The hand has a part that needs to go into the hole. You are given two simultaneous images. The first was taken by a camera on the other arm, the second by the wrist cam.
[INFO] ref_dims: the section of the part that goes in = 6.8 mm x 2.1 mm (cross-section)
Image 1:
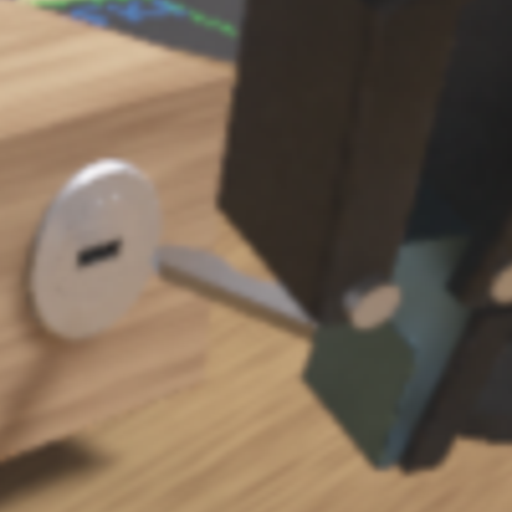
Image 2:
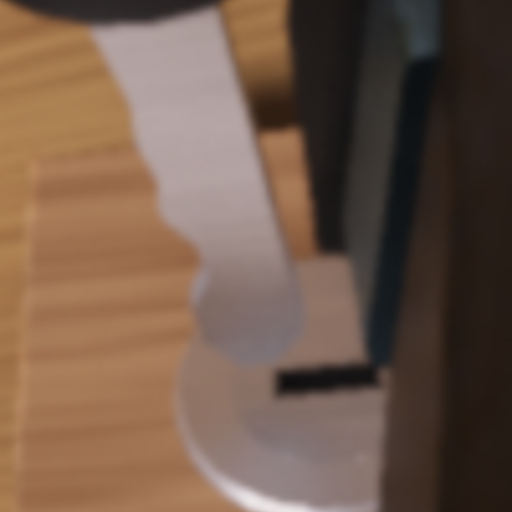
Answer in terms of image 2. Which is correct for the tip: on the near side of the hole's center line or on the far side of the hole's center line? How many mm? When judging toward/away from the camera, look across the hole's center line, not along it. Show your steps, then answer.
Image 2: tip at (258, 351), hole at (328, 378)
Image 1: tip at (158, 254), hole at (98, 253)
Let g be the gap along the axis, d the offset away from image 2's camera, and s the offset to the right in image 2
s ≈ -4.1 mm
In image 2 it looks 2.4 mm out along the axis: 0.53 g + 0.85 d + 0.03 s = 2.4
In image 1 it looks 6.0 mm out along the axis: 0.77 g + 0.37 d - 0.52 s = 6.0
Solving: g = 5.1 mm, d = -0.2 mm
Answer: 0.2 mm to the near side

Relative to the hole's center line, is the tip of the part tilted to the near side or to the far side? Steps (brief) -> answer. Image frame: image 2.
If it were straight, the part would be seen about 33° from end-on
It's seen about 35° from end-on
Its tail end leans 35 - 33 = 2° to the far side, so its tip points to the near side
Answer: Near side

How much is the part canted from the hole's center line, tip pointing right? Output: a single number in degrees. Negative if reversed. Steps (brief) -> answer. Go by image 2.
Tip at (258, 351)
30 mm back along its center line: (158, 28)
If it were straight, that would be at (193, 35)
The difference has a component of 33.9 px left
At about 19.48 px/mm, that's 33.9 / 19.48 = 1.7 mm
Its tail end leans asin(1.7 / 30) = 3° that way, so its tip points right
Answer: 3
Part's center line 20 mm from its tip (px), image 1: (306, 315)
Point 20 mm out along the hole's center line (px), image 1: (235, 312)
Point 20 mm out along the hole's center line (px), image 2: (300, 195)
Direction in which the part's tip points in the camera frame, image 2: [0.28, 0.71, 0.65]
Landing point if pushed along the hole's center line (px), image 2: (266, 392)
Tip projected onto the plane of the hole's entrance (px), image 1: (125, 240)
